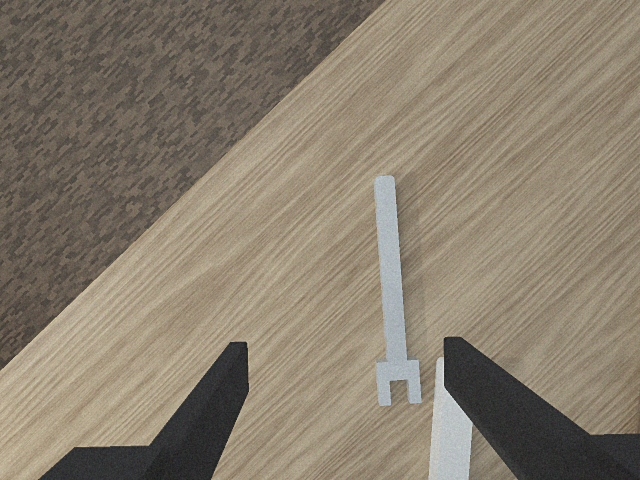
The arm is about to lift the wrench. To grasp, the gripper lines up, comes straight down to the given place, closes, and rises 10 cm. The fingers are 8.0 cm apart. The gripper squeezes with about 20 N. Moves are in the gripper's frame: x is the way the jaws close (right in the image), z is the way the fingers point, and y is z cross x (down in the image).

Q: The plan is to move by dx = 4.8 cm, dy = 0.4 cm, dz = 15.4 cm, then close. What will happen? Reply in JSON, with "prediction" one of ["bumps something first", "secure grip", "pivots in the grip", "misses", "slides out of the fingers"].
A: {"prediction": "secure grip"}

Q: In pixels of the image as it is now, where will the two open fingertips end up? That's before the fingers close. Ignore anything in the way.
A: [342, 301] and [439, 299]

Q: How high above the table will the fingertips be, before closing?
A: 0.5 cm
